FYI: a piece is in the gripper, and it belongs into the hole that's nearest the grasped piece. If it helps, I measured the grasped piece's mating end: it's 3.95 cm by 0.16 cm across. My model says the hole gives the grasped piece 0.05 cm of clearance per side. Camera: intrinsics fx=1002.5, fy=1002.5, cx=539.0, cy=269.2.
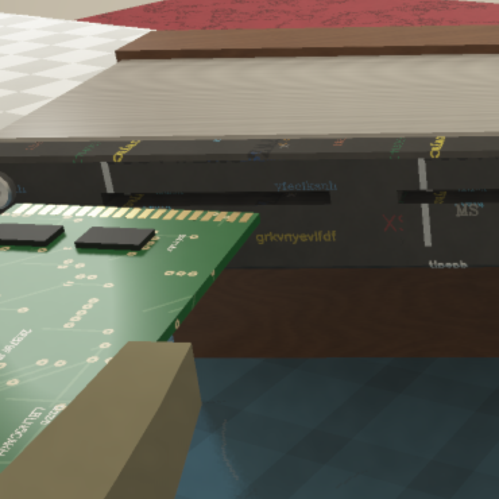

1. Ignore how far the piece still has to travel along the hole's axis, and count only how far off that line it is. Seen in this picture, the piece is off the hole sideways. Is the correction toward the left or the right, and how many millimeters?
Toward the right, 7 mm
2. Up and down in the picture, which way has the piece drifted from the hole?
Up
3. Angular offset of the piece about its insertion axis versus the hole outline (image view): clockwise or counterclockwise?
clockwise
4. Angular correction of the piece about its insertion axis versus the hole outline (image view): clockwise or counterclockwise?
counterclockwise
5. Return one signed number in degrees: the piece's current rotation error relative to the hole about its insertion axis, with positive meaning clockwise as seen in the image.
2
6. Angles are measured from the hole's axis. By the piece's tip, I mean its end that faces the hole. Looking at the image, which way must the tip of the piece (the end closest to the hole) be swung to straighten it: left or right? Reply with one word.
left
